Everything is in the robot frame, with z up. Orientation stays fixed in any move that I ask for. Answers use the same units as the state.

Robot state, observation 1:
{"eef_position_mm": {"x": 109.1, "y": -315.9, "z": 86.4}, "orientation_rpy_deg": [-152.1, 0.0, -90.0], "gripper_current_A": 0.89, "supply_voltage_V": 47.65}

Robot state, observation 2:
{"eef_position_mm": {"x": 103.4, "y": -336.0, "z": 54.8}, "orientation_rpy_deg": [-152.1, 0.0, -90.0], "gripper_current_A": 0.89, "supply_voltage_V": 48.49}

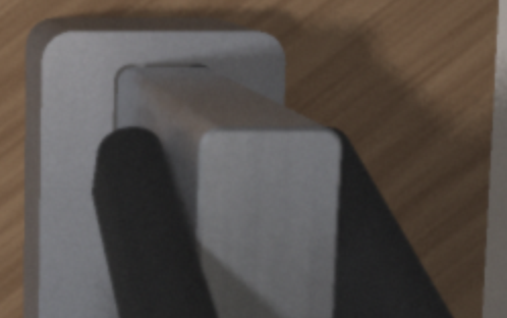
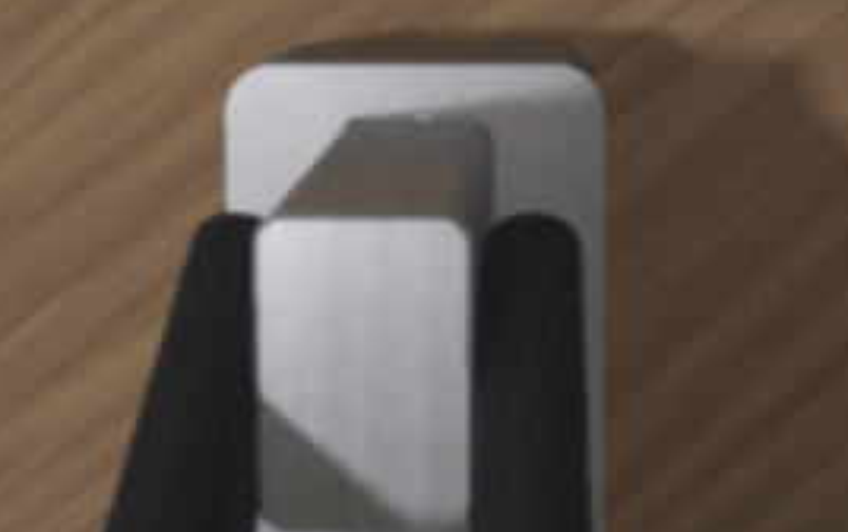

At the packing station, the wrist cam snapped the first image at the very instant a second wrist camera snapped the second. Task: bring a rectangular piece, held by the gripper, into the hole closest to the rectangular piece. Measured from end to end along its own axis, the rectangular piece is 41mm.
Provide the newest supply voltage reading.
48.49 V
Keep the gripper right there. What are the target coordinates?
{"x": 103.4, "y": -336.0, "z": 54.8}
